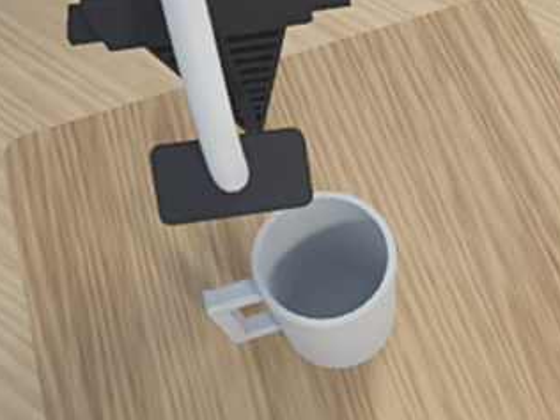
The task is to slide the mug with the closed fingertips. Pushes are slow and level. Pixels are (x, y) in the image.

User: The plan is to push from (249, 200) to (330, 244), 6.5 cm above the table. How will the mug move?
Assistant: It slides, and turns clockwise by about 35° (seen from above).
